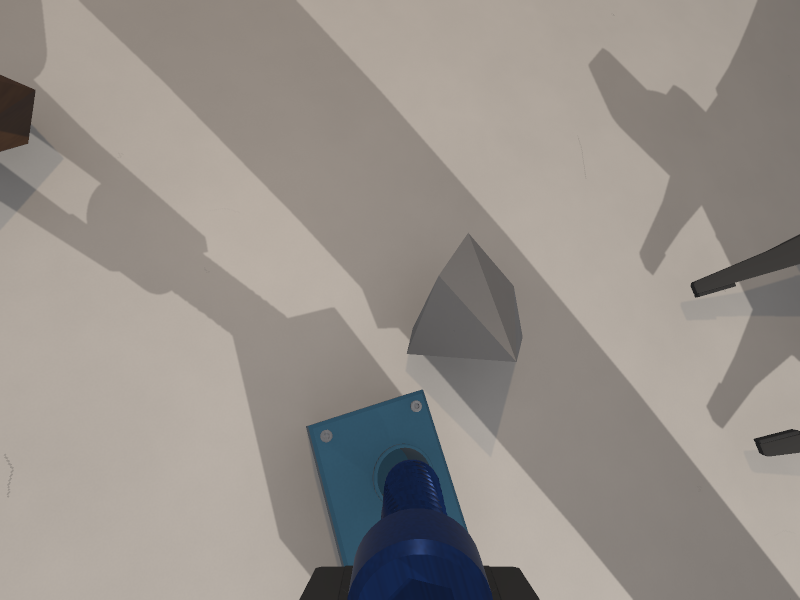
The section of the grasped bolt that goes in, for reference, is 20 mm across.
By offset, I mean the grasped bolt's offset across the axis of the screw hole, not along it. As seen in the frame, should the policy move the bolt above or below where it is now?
Above

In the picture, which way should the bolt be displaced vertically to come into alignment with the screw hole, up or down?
Up

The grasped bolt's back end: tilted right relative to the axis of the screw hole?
No

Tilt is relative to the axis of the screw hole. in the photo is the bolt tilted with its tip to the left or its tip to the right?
right

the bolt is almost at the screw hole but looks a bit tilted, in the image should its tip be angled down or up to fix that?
its tip should be angled down.

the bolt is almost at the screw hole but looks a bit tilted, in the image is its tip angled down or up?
its tip is angled up.

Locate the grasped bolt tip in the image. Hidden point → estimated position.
[411, 485]

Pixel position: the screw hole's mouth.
[404, 477]

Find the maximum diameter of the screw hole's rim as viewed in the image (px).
60 px

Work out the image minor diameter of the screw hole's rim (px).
54 px

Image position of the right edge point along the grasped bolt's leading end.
[437, 487]

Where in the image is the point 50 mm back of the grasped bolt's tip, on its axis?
[417, 576]

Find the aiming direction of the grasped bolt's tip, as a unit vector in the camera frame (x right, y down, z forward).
[0.00, 0.00, 1.00]

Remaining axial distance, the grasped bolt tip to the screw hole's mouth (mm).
Unclear from nearly end-on: about 9 to 27 mm. A side view would settle it.

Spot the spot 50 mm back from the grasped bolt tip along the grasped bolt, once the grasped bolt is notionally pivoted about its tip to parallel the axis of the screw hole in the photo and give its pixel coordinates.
[463, 511]

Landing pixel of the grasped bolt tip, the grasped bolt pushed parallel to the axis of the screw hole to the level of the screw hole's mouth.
[404, 482]

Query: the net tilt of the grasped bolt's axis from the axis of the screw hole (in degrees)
21 degrees
